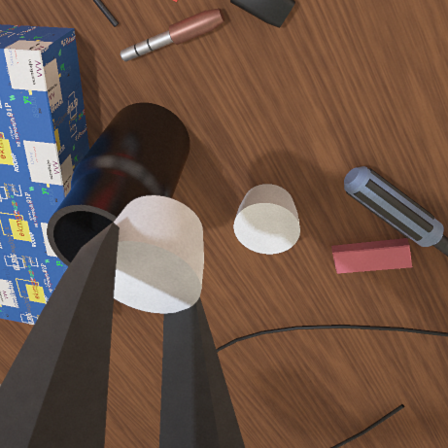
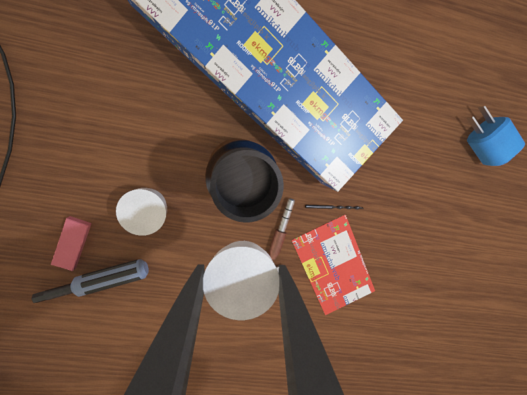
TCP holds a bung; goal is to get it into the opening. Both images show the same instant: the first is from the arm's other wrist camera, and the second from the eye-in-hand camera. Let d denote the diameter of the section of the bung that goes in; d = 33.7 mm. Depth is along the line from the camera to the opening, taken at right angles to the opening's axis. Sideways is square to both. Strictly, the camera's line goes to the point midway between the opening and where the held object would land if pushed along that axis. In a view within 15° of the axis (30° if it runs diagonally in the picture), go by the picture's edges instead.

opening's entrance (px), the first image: [92, 244]
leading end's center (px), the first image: [162, 225]
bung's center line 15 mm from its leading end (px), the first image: [151, 259]
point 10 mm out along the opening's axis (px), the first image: [82, 260]
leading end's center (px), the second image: [242, 266]
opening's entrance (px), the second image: [247, 187]
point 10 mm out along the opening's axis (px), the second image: [249, 190]
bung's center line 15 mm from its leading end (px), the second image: [241, 277]
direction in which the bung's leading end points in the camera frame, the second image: [-0.04, -0.13, 0.99]
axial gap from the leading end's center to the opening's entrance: 11 mm
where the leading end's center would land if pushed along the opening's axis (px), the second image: [241, 258]
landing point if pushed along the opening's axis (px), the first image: [169, 206]
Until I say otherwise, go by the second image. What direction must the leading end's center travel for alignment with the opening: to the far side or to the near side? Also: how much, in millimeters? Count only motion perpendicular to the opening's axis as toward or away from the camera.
39 mm to the near side
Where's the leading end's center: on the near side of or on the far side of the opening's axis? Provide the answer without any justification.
far side
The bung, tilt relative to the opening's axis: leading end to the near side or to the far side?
far side
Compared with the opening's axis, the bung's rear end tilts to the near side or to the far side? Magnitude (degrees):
6° to the near side
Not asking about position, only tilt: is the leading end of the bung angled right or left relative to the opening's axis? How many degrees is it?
4° right
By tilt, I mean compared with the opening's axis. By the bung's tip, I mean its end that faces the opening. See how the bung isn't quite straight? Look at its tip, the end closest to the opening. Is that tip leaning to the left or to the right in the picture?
Right
